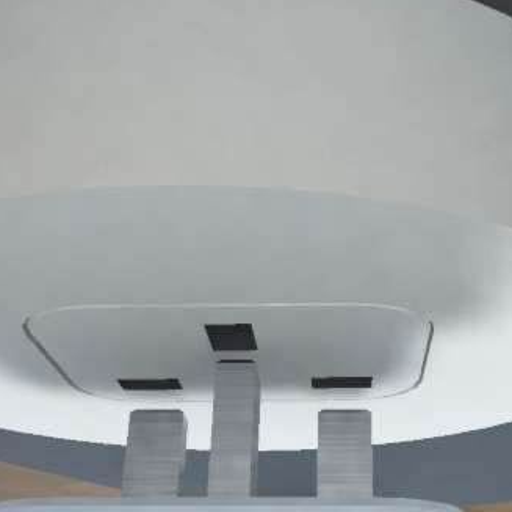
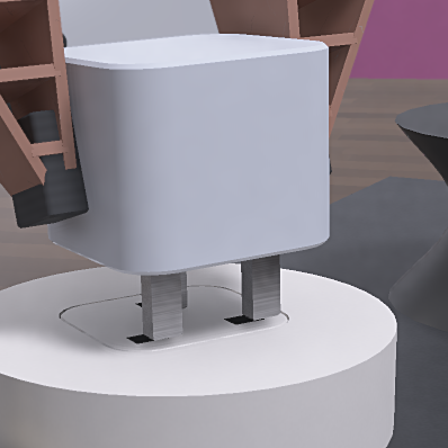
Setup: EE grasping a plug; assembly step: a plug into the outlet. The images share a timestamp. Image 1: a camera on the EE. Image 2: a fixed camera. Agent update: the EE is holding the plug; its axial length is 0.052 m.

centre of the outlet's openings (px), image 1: (238, 359)
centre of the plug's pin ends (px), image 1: (245, 390)
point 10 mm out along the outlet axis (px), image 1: (234, 456)
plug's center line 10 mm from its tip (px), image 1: (240, 483)
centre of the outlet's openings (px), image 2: (172, 316)
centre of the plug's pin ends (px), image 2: (187, 314)
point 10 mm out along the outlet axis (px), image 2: (171, 268)
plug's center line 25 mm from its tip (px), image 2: (183, 190)
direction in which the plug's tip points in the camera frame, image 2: [0.05, 0.96, 0.27]
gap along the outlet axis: 1.8 mm
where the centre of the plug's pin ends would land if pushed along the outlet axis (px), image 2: (188, 323)
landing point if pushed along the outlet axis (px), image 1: (246, 374)
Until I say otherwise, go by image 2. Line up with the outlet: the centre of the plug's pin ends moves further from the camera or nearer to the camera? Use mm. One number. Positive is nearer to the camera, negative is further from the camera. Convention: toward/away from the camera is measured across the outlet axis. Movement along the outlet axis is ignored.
-4.8
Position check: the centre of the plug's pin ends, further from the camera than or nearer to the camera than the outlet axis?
nearer
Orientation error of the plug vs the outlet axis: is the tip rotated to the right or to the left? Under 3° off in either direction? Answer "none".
none
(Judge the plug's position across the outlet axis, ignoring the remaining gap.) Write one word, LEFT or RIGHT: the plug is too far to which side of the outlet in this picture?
RIGHT
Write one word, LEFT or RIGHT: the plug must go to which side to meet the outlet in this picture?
LEFT
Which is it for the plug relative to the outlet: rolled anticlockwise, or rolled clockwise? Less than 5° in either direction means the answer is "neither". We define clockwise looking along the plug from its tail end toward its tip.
neither
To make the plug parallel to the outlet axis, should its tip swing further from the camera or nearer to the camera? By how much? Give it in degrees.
1° further
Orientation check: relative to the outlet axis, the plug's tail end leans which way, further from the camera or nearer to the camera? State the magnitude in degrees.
1° further
